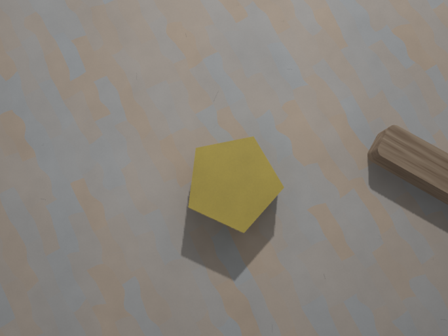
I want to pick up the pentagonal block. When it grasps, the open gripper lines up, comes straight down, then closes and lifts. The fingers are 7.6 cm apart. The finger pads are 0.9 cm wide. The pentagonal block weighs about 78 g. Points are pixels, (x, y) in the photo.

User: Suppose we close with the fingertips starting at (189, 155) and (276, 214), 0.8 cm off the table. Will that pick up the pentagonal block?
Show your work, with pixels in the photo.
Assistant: Way in: clear.
The fingers overlap it by 2.2 cm from their tips.
Width at the pads: 6.2 cm
Once gripped, the pads press on it about 20° from head-on.
Weight: about 78 g
Center of mass: (232, 184), 0.3 cm horizontally from the middle of where it's gripped
The pads can hold that.
Answer: Yes.
